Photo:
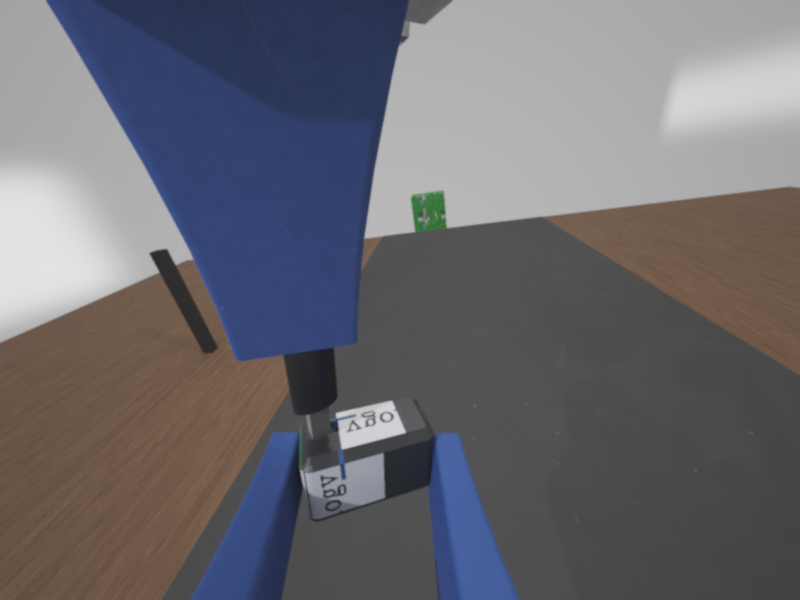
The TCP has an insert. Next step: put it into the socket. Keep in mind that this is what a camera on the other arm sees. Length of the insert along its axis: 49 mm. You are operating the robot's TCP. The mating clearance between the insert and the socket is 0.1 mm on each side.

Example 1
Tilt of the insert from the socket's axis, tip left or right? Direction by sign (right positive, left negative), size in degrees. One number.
-0.5
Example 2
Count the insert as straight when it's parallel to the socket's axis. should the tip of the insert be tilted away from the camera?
no
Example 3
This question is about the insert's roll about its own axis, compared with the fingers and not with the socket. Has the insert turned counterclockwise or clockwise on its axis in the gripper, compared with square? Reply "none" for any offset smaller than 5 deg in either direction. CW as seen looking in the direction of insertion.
Counterclockwise
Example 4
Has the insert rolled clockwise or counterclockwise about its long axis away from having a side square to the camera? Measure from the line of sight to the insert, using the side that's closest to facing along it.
Counterclockwise
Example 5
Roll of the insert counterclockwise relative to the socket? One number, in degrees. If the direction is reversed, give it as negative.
16.6
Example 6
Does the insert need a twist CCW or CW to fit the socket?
It needs a 16.6° twist CW.
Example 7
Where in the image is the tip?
[319, 431]
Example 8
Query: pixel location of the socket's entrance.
[328, 427]
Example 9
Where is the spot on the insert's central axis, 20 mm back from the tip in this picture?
[309, 353]
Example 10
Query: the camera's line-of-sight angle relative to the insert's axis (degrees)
38.8 deg
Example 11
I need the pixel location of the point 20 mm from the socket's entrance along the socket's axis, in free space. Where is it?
[318, 346]
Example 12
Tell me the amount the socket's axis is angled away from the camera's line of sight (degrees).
46.2 deg
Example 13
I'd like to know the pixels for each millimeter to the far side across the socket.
3.4
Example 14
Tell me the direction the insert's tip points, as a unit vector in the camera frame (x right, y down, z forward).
[-0.04, 0.88, 0.47]
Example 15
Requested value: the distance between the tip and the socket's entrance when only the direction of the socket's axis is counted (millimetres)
2 mm
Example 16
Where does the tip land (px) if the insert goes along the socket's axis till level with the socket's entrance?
[320, 437]
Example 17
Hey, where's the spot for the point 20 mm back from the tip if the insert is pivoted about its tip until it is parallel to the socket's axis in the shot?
[308, 345]
